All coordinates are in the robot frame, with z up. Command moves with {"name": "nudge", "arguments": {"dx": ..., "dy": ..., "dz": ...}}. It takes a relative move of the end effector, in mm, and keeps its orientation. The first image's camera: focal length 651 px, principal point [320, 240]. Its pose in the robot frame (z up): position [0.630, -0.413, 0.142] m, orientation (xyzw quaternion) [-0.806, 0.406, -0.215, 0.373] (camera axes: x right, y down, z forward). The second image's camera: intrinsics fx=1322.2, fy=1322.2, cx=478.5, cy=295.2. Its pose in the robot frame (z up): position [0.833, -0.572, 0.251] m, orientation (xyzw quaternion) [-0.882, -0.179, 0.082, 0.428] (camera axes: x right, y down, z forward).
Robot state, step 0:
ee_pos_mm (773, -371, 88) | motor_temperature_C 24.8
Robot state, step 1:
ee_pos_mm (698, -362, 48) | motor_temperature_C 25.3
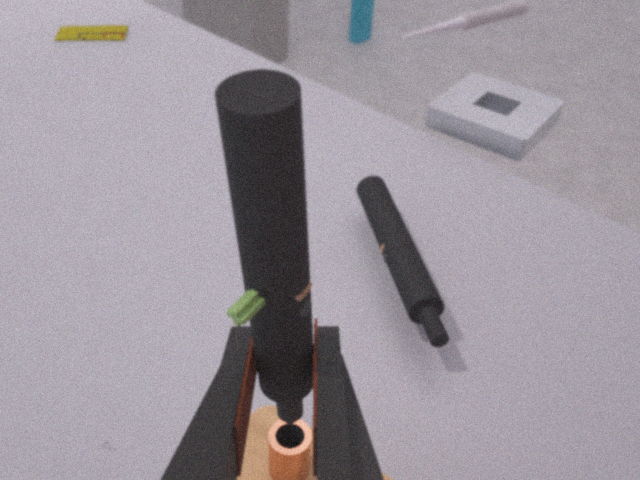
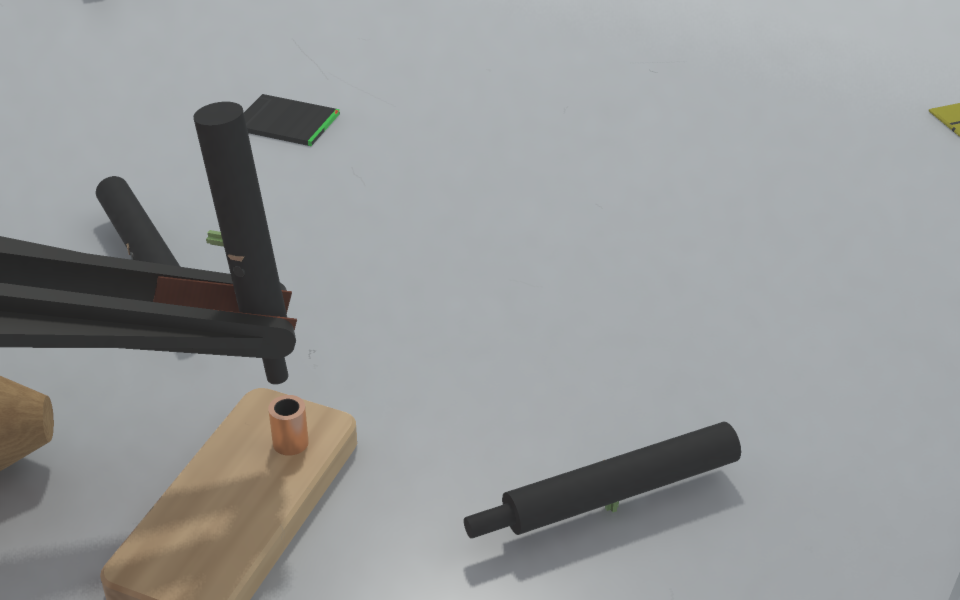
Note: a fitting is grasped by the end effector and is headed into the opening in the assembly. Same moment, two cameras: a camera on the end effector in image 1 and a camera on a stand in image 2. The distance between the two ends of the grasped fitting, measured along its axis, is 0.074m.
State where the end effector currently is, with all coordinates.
(698, -362, 48)
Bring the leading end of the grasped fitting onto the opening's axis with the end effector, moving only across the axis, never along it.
{"name": "nudge", "arguments": {"dx": 1, "dy": 1, "dz": 0}}
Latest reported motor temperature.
25.3 C
